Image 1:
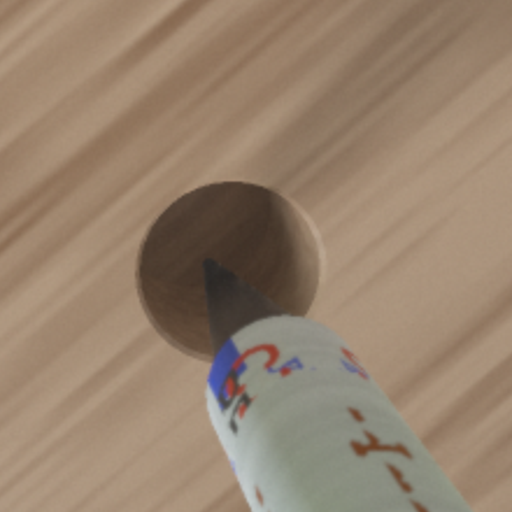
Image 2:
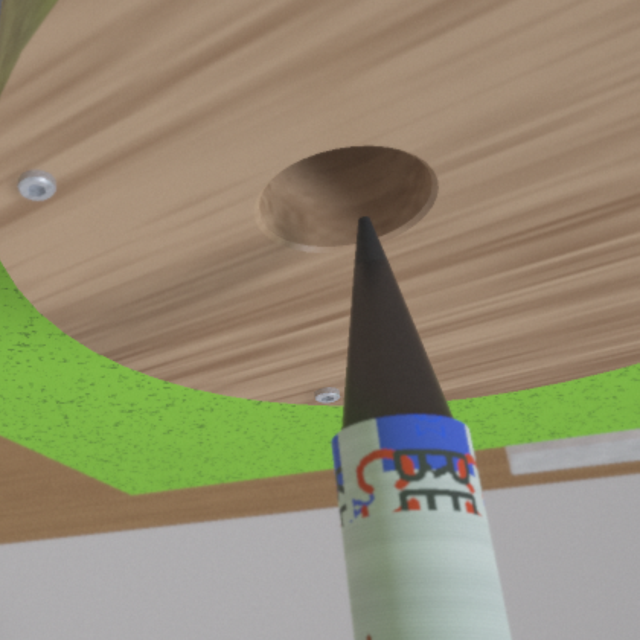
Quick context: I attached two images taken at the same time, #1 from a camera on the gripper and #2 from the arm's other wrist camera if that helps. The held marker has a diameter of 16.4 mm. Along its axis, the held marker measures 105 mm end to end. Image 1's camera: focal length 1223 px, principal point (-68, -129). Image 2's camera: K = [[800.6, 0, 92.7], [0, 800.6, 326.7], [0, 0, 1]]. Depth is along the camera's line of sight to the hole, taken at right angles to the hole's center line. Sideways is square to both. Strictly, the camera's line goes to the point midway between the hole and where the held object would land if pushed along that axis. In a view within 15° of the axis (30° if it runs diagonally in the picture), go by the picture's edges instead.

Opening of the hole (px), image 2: (343, 204)
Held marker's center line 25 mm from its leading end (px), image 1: (261, 352)
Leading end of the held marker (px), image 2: (364, 219)
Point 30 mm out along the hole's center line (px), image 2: (371, 395)
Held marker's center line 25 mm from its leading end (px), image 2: (388, 375)
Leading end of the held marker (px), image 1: (209, 264)
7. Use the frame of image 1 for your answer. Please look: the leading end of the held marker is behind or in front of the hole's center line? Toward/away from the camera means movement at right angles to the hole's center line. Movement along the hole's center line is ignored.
In front
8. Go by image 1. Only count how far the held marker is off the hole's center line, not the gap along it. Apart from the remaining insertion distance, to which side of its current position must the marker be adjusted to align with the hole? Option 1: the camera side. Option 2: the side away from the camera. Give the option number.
2
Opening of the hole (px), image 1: (231, 271)
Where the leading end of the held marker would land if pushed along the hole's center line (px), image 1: (206, 260)
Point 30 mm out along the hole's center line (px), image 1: (301, 382)
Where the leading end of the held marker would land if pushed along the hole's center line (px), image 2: (362, 212)
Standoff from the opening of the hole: 0.0013 m
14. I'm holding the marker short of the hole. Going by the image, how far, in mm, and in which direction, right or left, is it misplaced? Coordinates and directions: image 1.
2.0 mm, left
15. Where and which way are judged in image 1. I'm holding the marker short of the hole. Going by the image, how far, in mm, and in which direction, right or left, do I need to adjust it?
2.0 mm, right
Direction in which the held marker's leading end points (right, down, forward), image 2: [0.03, -0.88, 0.47]
